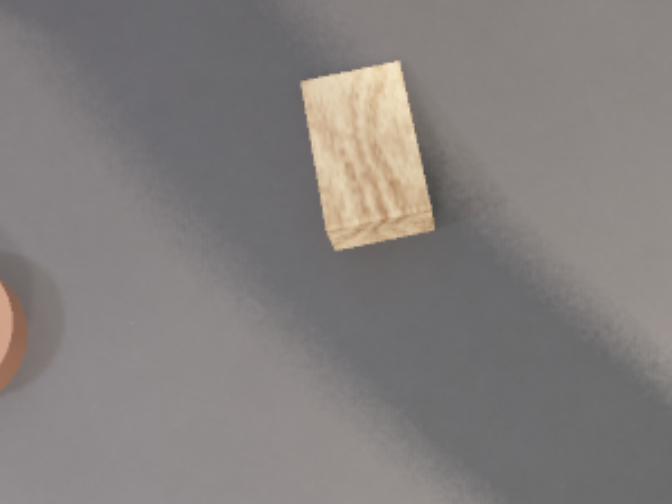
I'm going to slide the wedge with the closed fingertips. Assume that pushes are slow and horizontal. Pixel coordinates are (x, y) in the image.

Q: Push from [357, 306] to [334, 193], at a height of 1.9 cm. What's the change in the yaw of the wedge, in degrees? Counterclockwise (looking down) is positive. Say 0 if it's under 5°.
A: -35
